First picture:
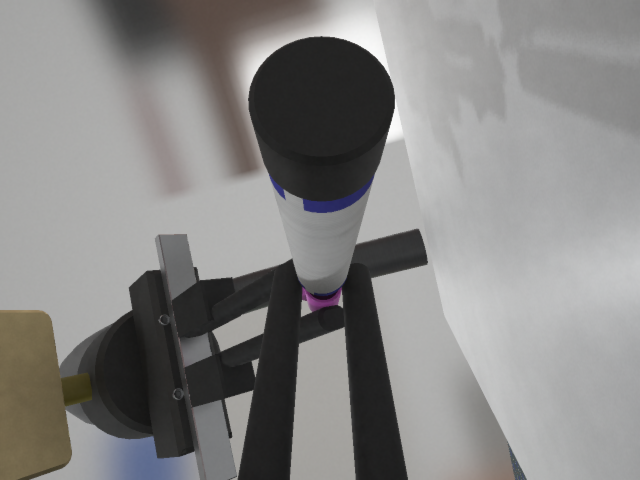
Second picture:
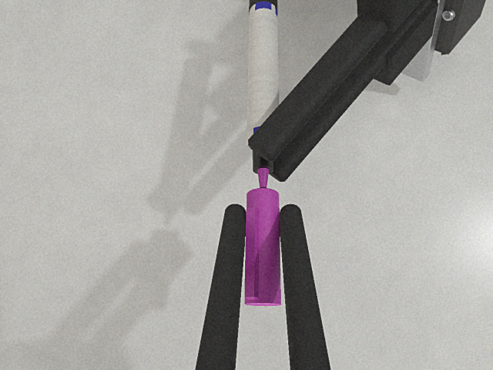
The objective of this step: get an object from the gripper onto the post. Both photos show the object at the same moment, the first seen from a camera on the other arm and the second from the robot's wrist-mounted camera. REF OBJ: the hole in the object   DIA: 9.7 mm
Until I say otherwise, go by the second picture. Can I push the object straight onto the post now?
Yes. It's lined up and straight, so push it straight on.
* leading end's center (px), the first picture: [323, 283]
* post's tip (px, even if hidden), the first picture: [322, 283]
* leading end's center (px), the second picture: [262, 193]
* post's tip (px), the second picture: [263, 188]
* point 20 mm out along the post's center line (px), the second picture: [263, 242]
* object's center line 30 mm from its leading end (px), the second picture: [262, 279]
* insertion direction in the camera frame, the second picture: [0.02, -0.92, 0.40]
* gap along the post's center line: 2 mm
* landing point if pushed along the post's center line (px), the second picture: [262, 188]
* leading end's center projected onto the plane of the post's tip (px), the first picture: [323, 282]
